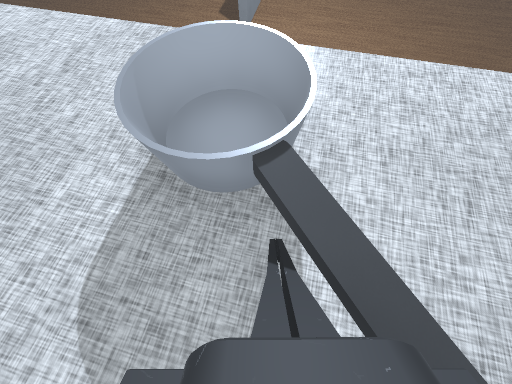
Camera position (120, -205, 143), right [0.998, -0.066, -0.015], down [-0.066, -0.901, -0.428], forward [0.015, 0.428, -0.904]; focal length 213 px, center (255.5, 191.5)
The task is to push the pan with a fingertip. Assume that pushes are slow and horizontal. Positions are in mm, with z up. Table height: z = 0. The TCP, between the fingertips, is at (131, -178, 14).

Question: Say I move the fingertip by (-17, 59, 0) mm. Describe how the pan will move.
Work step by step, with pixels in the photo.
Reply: The push goes from (275, 241) to (243, 161).
In the photo, it goes mostly up.
The center of mass is at (230, 124). Projected to the push's height, it's at (231, 131).
The push's line passes through the center of mass.
Pushing up, through the center of mass, slides it with almost no turn.
Answer: It slides along with almost no turn.
